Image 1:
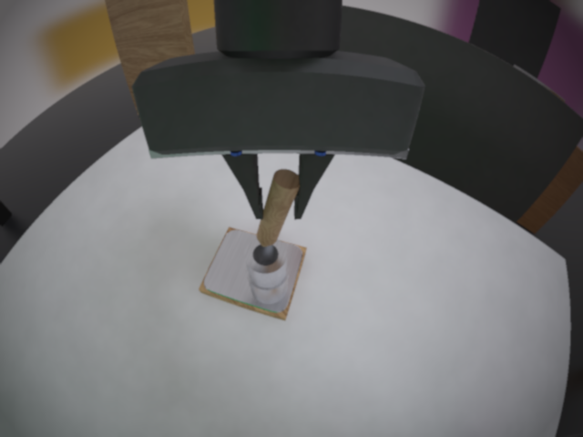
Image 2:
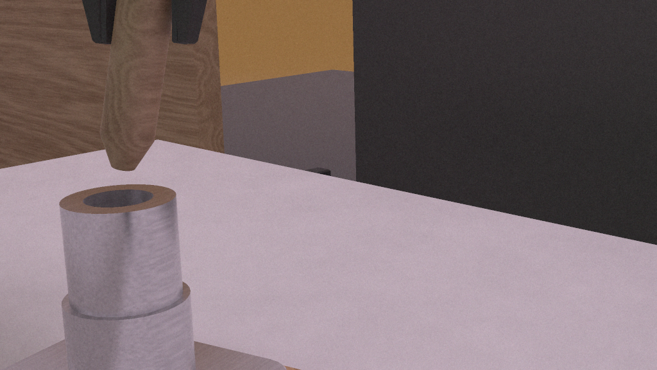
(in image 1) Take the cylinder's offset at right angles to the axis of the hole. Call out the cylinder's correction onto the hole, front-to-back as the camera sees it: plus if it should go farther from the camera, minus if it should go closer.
-5.1 mm

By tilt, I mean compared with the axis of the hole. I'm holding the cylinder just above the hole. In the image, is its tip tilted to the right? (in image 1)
No
